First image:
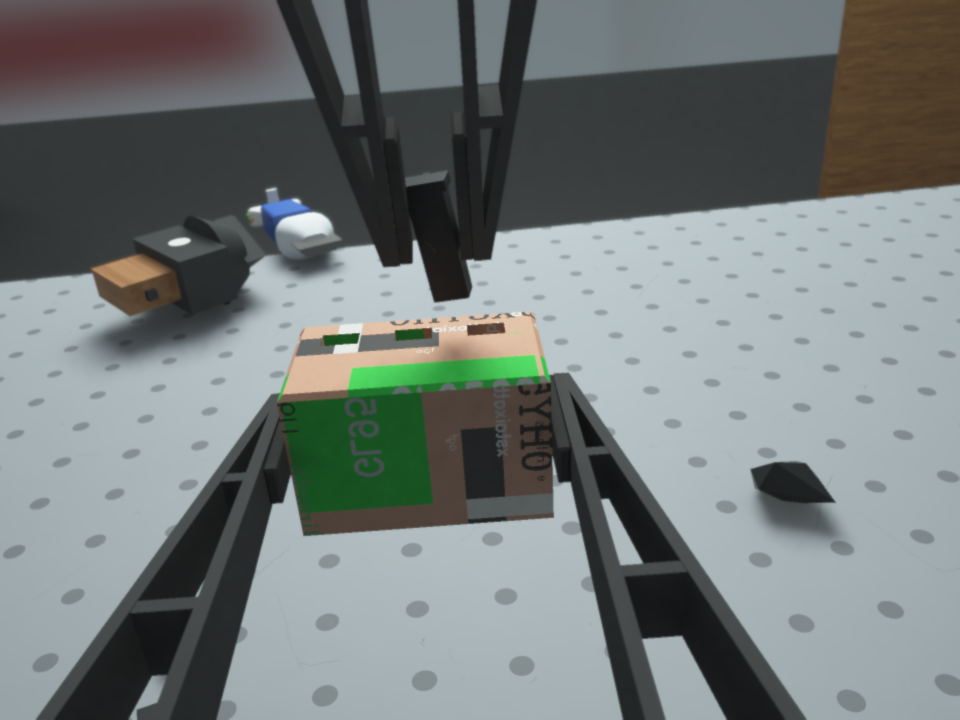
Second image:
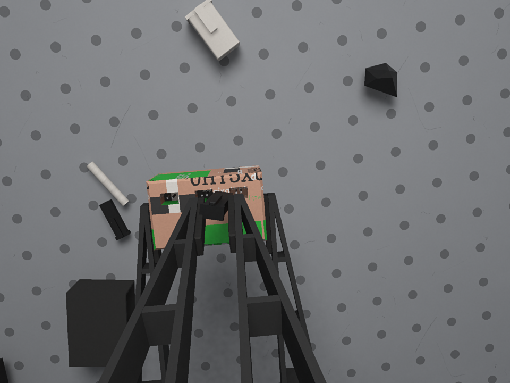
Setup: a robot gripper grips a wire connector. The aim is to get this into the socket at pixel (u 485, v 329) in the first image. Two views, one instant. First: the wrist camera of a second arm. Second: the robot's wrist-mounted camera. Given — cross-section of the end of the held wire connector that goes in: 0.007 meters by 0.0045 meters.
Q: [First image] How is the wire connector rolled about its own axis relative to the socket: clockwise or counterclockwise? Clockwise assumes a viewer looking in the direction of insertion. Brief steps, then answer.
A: Across its leading end, its midline runs from x=436, y=298 to x=471, y=293
Matched to the socket, that would run from x=436, y=299 to x=471, y=291
So it's rolled about 10° clockwise
Final answer: clockwise
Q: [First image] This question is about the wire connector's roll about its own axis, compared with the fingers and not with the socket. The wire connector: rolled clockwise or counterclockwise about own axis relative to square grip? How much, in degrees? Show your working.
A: Across its leading end, its midline runs from x=436, y=298 to x=471, y=293
Square in the fingers, that would run from x=436, y=299 to x=471, y=291
So it's rolled about 10° clockwise
Final answer: 10 degrees clockwise
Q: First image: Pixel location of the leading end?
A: x=453, y=295
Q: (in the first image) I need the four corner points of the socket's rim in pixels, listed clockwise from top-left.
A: x=466, y=325, x=504, y=322, x=505, y=333, x=467, y=335
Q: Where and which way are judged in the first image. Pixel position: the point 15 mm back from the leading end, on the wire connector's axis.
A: x=434, y=223
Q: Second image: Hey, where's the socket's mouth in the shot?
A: x=238, y=193
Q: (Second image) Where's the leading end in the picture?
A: x=224, y=197
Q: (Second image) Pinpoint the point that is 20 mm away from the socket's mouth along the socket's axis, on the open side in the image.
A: x=238, y=201
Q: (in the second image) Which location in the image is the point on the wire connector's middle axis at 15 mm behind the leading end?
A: x=216, y=206
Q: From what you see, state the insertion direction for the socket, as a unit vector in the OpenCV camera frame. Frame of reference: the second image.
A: [-0.04, -0.15, 0.99]
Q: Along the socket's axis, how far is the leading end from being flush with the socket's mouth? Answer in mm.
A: 7.5 mm
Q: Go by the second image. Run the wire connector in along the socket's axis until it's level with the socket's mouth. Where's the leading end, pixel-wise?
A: x=224, y=194
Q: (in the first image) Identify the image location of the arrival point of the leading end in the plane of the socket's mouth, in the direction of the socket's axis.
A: x=456, y=331
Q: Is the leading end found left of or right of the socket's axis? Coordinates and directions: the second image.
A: left
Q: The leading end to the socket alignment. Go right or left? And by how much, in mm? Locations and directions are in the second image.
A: 5.7 mm right
